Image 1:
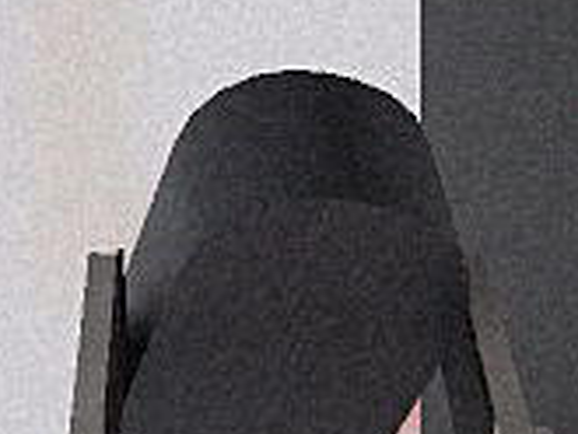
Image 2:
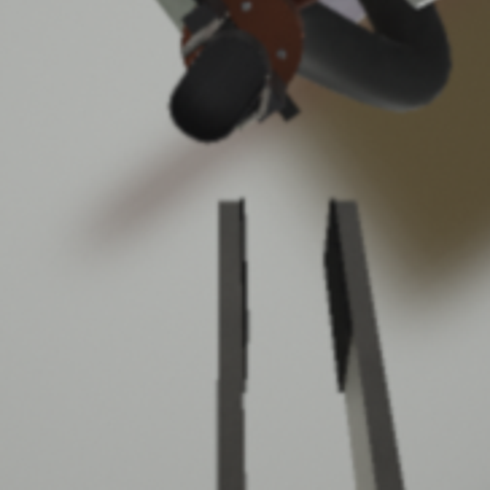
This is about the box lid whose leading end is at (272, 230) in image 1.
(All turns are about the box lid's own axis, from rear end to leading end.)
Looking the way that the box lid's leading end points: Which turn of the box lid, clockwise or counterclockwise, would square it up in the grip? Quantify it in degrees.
counterclockwise, 17°
